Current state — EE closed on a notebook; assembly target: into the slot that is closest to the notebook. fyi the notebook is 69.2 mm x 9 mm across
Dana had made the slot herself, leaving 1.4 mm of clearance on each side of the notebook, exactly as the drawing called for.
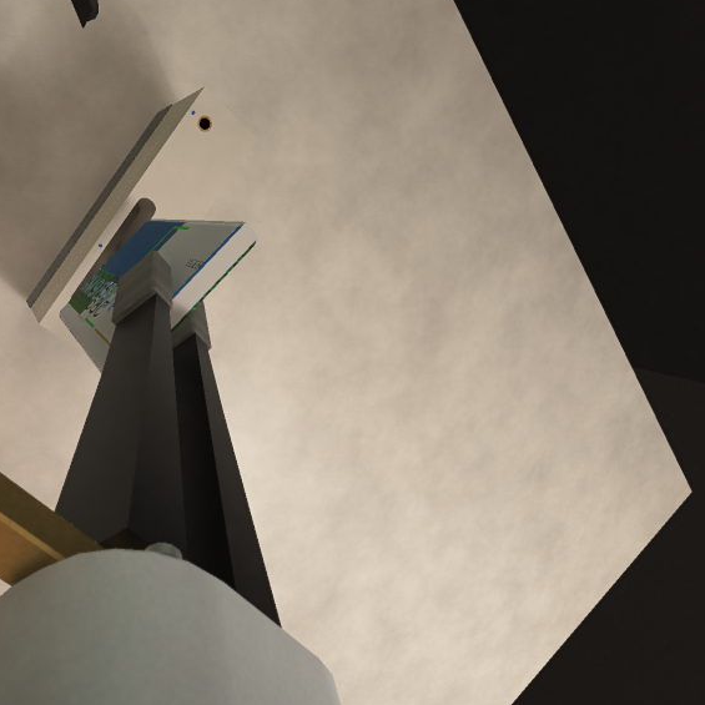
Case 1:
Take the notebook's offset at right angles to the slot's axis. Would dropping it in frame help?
No
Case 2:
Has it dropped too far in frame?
Yes
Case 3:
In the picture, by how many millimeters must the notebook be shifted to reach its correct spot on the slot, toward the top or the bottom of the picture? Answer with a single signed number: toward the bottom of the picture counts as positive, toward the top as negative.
-7.3 mm
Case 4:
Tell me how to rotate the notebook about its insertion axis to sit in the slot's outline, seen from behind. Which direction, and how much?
Counterclockwise, 9 degrees
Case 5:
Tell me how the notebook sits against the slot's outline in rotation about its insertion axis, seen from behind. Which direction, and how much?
Clockwise, 9 degrees
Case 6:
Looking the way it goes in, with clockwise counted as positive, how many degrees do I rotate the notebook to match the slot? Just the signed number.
-9
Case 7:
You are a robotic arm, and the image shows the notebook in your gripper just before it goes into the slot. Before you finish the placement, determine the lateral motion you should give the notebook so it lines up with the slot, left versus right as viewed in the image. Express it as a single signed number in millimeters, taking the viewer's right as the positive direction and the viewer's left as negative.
+5.8 mm
